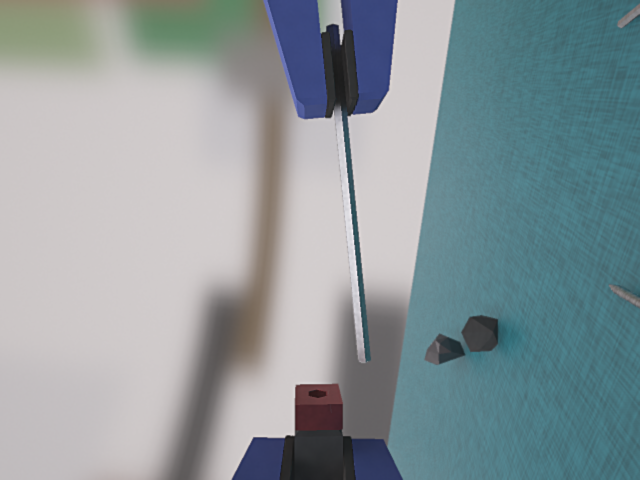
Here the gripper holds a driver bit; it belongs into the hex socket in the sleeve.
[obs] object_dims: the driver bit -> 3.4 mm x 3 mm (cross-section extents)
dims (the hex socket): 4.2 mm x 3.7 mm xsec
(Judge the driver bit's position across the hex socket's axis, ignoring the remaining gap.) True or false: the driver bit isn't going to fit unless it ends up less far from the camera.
True
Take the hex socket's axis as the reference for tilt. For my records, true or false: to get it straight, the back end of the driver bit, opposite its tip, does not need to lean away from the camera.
False
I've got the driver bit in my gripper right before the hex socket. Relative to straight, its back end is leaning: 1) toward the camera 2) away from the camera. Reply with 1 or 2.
1
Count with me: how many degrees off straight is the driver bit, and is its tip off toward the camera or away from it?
3 degrees, away from the camera.
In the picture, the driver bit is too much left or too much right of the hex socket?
Too much right
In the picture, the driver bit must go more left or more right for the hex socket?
More left
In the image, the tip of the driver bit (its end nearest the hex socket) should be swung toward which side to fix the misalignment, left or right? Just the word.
left
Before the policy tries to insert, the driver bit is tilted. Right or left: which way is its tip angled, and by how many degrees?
Right, 6 degrees
